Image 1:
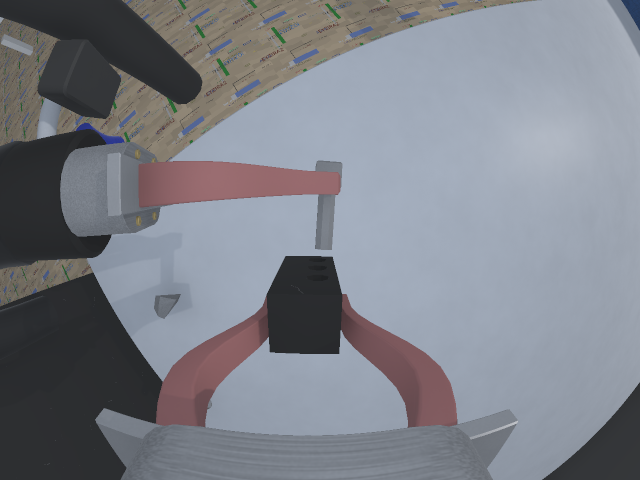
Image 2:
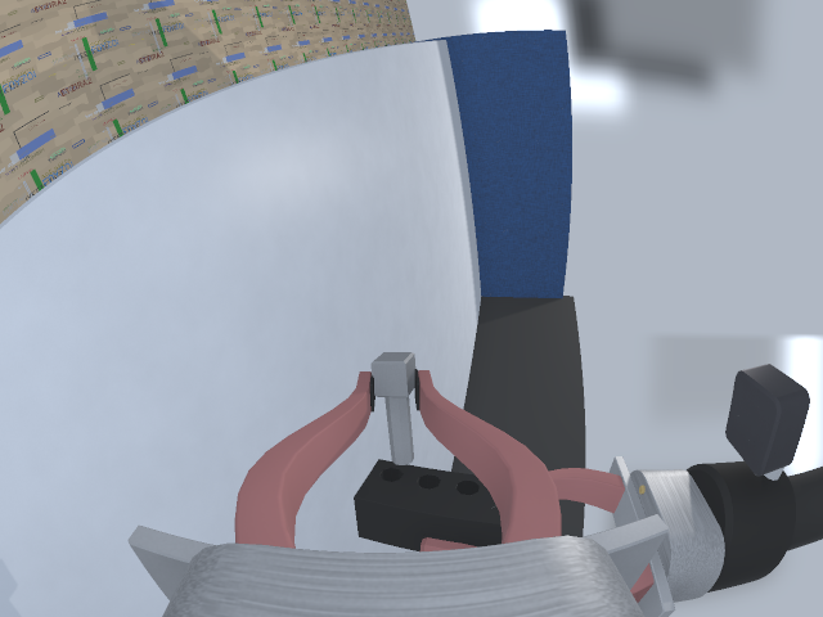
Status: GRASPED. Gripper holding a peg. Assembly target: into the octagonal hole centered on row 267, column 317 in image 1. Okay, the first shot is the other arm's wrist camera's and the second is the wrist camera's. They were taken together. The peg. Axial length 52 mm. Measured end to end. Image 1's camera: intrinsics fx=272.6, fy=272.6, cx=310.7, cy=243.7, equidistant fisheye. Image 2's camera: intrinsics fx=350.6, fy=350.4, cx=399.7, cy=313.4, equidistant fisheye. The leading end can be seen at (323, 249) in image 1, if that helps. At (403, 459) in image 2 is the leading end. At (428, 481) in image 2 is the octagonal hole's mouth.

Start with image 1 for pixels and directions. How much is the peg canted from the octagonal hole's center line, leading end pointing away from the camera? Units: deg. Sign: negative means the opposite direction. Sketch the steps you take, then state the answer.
If it were straight, the peg would be seen about 79° from end-on
It's seen about 84° from end-on
Its tail end leans 84 - 79 = 5° away from the camera, so its leading end points toward the camera
So: -5
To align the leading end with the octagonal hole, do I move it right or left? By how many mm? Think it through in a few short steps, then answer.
Leading end at (323, 249), octagonal hole at (317, 267)
Gap along the axis ≈ 8.0 mm
Pushed straight in, it lands at (323, 261)
Its miss has a component of 5.5 px right
Scale that way ≈ 1.7 px/mm
Offset = 5.5 / 1.7 = 3.2 mm
So: left, 3.2 mm
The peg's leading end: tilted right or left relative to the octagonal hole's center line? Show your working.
Leading end at (323, 249)
50 mm back along its center line: (328, 166)
If it were straight, that would be at (324, 165)
The difference has a component of 4.0 px right
At about 1.67 px/mm, that's 4.0 / 1.67 = 2.4 mm
Its tail end leans asin(2.4 / 50) = 3° that way, so its leading end points left
So: left
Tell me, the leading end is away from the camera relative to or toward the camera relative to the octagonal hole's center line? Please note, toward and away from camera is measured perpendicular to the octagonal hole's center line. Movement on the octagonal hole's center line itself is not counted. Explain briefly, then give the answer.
Image 1: leading end at (323, 249), octagonal hole at (317, 267)
Image 2: leading end at (403, 459), octagonal hole at (428, 481)
Let g be the gap along the axis, d the offset away from image 1's camera, and s the offset to the right in image 1
s ≈ 3.2 mm
In image 1 it looks 11.3 mm out along the axis: 0.96 g + 0.26 d = 11.3
In image 2 it looks -12.7 mm across the axis (right is positive): -0.97 d + 0.24 s = -12.7
Solving: g = 8.0 mm, d = 13.9 mm
So: away
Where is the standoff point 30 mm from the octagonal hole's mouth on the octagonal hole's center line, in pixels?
(318, 214)
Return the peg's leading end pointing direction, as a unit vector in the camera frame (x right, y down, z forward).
[-0.06, 0.99, 0.09]
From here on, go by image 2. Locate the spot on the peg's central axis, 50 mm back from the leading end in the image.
(393, 361)
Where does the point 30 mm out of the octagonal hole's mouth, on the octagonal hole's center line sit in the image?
(430, 429)
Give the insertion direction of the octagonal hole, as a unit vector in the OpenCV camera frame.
[0.01, 0.97, 0.23]
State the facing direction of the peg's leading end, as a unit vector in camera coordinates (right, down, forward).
[0.08, 0.98, 0.16]
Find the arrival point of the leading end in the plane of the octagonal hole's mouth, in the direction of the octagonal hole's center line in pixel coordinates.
(403, 472)
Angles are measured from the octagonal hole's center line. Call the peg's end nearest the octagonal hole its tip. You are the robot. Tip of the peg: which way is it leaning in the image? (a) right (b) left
a
